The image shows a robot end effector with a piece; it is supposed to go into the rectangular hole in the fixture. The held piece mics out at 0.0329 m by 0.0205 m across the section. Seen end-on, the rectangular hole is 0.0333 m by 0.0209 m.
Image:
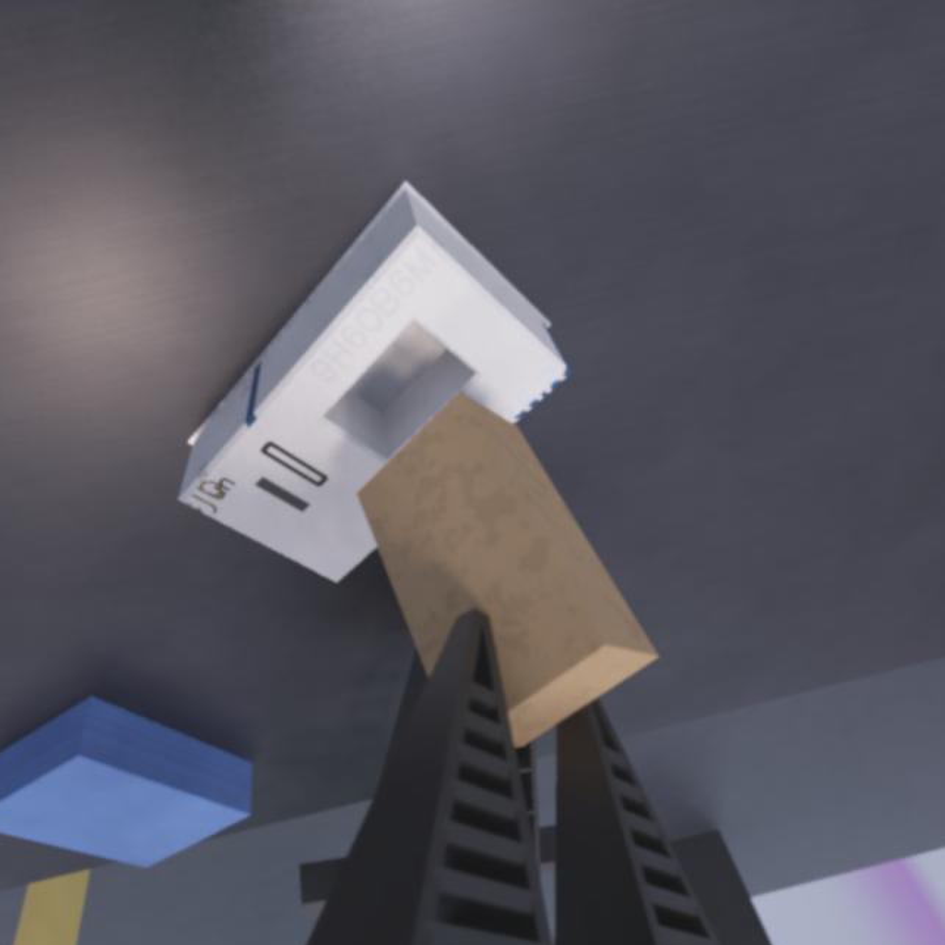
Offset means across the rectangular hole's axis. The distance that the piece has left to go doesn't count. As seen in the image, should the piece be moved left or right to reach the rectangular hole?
Left
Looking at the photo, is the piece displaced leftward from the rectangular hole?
No
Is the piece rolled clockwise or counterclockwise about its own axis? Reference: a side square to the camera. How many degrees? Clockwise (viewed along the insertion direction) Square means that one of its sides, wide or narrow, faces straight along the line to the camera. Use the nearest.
Counterclockwise, 26 degrees
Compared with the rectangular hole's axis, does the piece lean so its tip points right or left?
Left
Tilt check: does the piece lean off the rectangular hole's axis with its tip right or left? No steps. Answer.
Left
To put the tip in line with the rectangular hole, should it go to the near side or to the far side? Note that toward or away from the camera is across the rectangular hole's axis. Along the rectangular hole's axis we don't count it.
Near side
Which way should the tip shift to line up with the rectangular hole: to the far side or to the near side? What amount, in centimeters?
Near side, 0.36 cm
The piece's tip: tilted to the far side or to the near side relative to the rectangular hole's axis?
Near side
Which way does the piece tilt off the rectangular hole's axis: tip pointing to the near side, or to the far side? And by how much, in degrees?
Near side, 14 degrees
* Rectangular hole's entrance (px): [399, 396]
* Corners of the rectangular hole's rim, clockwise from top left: [414, 321], [477, 374], [387, 462], [322, 418]
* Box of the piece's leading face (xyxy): [356, 390, 516, 515]
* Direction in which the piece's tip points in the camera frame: [-0.36, -0.75, 0.55]
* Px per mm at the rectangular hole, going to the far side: 3.6
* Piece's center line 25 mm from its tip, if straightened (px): [452, 534]
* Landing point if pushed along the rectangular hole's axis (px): [425, 405]
